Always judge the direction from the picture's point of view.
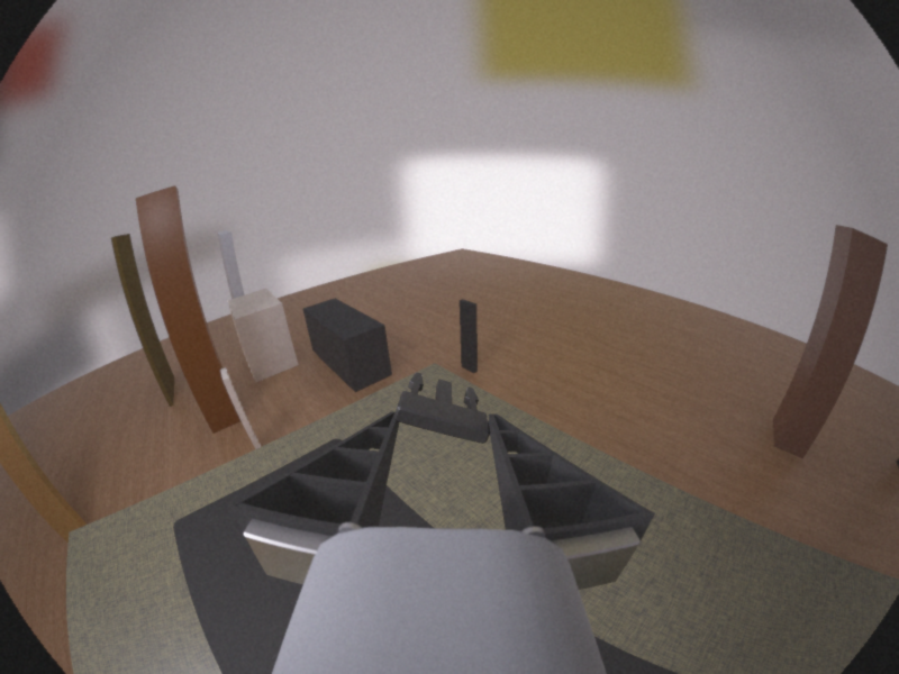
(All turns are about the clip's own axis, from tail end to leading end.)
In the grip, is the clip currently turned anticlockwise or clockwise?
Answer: Clockwise

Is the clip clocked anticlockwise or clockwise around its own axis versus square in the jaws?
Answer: Clockwise

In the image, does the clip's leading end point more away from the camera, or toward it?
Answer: Away
